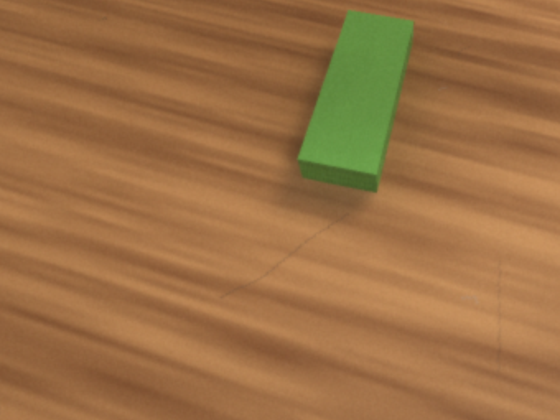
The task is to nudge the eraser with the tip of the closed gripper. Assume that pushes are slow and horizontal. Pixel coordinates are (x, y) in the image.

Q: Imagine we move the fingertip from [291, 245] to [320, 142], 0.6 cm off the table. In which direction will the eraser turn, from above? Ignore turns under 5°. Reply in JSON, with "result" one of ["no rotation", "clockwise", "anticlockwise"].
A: {"result": "clockwise"}

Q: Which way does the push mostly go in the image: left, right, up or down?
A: up
